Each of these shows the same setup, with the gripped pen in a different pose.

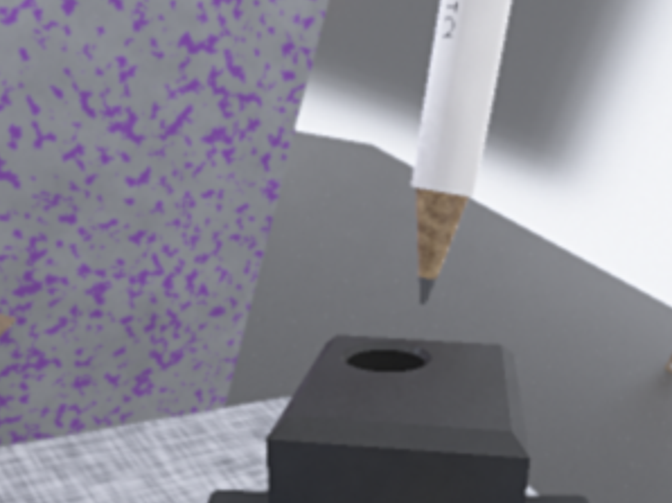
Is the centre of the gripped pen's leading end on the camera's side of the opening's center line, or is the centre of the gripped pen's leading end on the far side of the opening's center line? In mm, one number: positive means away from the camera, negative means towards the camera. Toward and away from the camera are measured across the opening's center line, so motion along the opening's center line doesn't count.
20.2

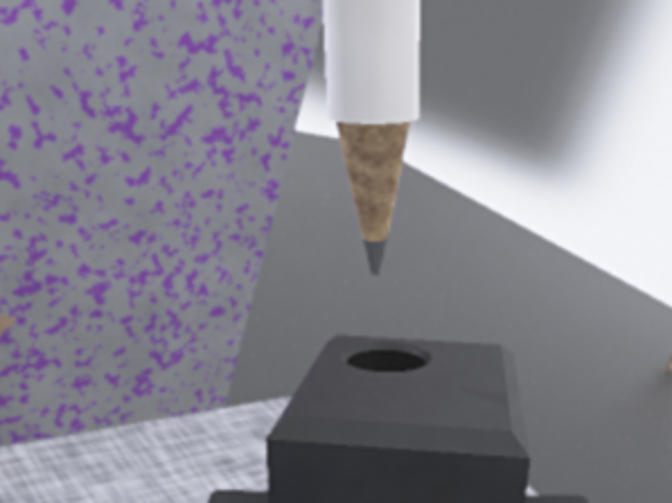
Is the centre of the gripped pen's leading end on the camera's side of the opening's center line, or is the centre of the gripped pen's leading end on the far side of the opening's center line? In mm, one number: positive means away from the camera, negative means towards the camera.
-5.1

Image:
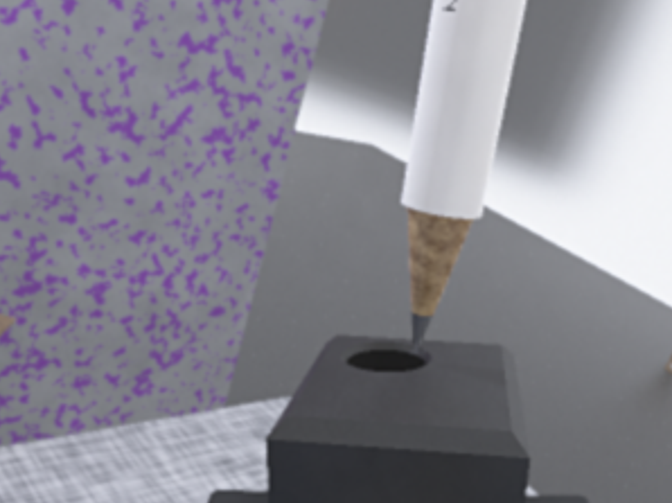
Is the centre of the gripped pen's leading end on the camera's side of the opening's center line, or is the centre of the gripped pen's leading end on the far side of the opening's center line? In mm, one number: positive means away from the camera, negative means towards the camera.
-1.3

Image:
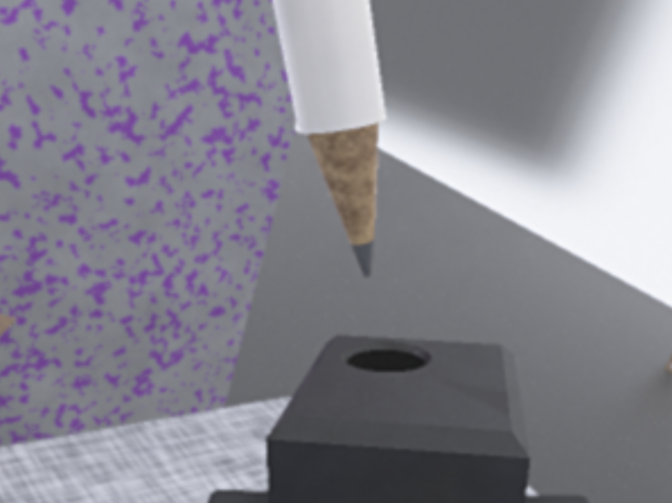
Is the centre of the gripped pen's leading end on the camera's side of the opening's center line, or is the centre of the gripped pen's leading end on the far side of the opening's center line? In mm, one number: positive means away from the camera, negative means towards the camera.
-3.6

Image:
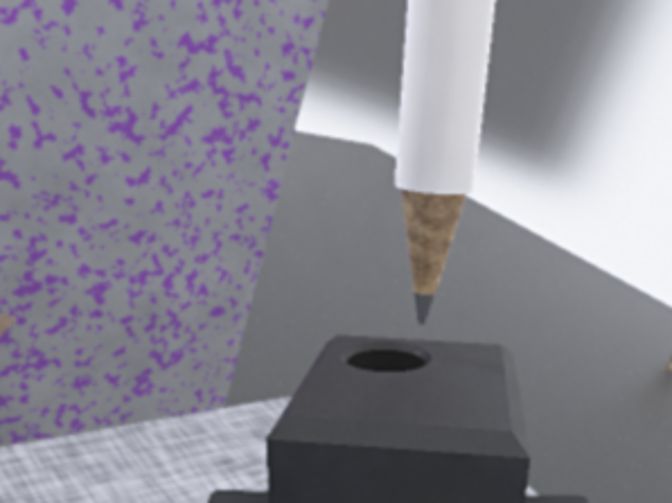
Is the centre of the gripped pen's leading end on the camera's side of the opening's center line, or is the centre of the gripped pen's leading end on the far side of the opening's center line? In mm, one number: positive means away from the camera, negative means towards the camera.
2.1

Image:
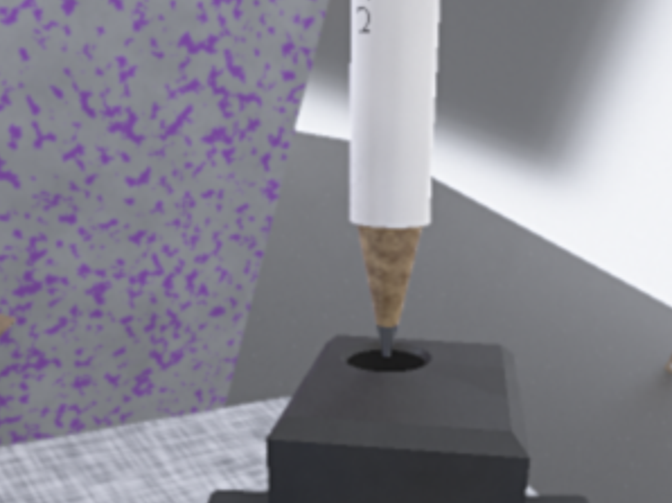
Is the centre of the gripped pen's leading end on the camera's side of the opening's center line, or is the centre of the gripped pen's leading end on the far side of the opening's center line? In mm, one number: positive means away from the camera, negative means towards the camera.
0.0

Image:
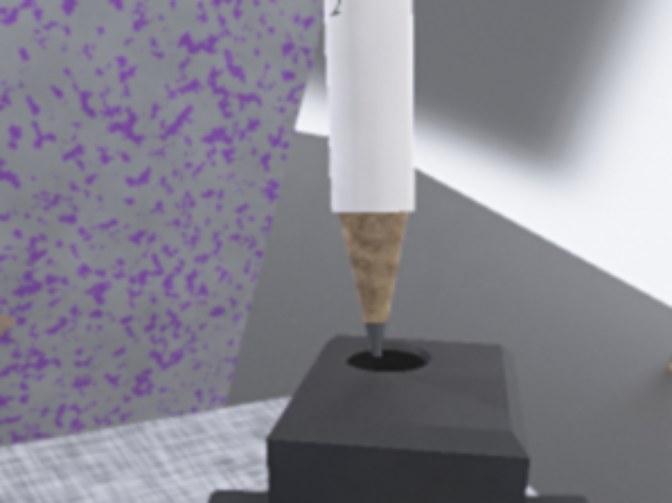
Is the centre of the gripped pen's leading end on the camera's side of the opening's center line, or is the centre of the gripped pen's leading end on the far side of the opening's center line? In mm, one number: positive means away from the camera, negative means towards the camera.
-5.0

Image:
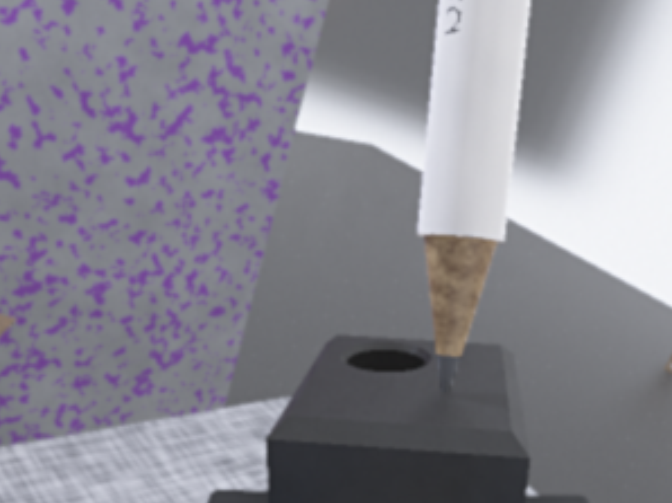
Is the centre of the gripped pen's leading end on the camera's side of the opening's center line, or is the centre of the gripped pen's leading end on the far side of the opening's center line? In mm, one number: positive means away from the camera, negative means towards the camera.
-12.4
